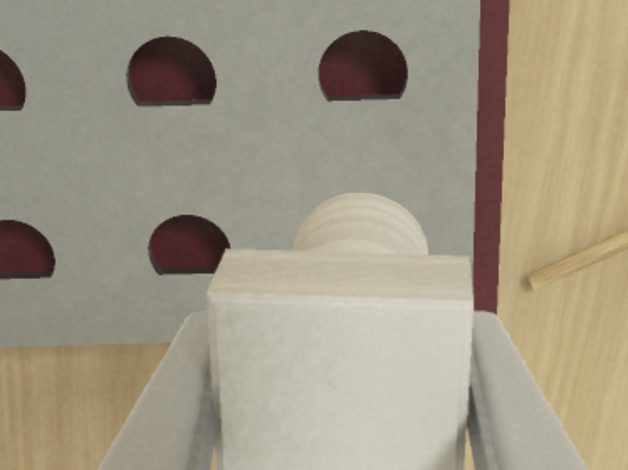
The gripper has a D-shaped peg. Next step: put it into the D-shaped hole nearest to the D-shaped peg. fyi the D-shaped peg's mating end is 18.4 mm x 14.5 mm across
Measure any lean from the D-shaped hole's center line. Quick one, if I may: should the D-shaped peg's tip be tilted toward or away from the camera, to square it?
Toward
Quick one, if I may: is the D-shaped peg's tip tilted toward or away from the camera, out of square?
Away
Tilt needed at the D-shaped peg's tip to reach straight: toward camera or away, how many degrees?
Toward, 3°
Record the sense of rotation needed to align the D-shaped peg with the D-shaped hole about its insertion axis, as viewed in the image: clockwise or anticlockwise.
anticlockwise
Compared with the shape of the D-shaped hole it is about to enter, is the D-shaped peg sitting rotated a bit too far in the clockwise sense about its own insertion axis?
Yes
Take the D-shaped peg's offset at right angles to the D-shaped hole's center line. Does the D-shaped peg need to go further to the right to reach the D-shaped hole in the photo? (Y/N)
Y
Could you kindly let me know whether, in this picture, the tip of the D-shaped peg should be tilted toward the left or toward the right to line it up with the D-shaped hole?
The tip should be tilted toward the left.
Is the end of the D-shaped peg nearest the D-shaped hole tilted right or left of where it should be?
right
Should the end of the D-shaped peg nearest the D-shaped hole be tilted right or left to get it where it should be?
left
